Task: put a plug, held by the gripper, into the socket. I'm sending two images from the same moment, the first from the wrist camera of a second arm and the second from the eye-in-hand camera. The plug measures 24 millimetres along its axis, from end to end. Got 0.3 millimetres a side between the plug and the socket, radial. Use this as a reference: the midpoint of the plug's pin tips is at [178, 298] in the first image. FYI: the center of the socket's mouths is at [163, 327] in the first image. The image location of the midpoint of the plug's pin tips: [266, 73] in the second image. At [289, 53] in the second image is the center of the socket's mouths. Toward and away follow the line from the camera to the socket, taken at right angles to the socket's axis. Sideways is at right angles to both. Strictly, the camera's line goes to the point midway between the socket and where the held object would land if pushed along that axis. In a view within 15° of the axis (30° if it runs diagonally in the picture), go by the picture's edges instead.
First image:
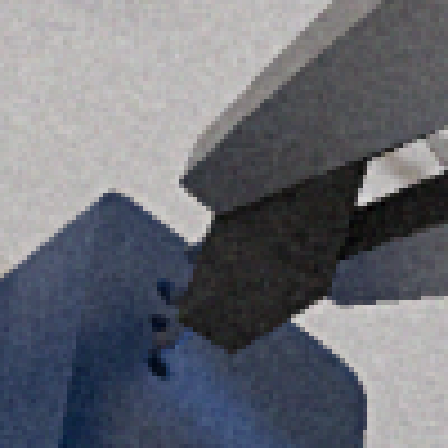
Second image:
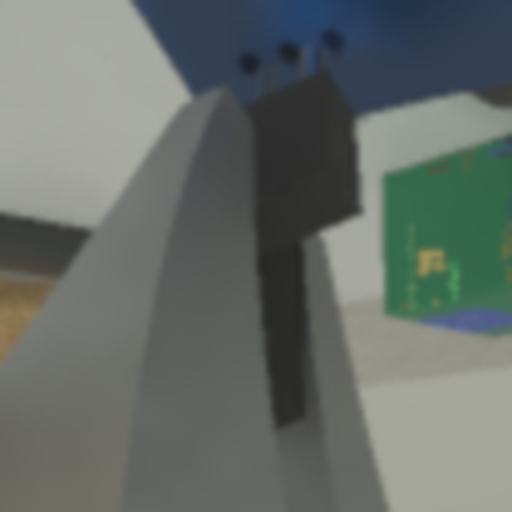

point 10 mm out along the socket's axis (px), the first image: [239, 269]
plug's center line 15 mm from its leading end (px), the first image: [268, 238]
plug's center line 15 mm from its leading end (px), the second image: [265, 166]
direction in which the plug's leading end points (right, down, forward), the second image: [0.01, -0.58, 0.81]
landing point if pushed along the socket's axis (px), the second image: [273, 60]
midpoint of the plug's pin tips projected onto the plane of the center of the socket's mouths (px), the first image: [162, 310]

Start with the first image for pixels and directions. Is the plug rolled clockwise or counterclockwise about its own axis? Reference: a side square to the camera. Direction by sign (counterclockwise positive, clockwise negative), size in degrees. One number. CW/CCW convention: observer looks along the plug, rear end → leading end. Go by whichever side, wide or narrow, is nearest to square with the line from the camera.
+30

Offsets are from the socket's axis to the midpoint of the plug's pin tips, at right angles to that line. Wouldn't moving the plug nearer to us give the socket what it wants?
Yes

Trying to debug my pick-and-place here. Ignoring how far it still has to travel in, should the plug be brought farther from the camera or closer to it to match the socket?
Closer

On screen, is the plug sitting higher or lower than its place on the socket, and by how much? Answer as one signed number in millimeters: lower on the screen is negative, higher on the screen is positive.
+1.3 mm

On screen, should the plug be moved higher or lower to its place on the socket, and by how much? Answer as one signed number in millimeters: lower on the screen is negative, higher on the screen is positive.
-1.3 mm

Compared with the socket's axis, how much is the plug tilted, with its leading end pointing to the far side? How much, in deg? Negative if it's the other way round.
+20

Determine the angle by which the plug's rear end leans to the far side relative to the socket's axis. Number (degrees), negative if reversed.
-20

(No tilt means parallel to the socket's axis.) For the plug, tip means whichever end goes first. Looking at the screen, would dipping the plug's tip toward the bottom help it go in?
Yes

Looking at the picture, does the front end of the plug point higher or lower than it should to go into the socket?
higher

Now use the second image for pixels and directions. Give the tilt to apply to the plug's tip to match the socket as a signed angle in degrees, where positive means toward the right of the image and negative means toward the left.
+17°

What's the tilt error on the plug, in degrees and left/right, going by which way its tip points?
17° left

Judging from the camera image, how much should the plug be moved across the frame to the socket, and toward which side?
1.0 mm toward the right

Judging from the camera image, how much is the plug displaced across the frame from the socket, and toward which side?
1.0 mm toward the left
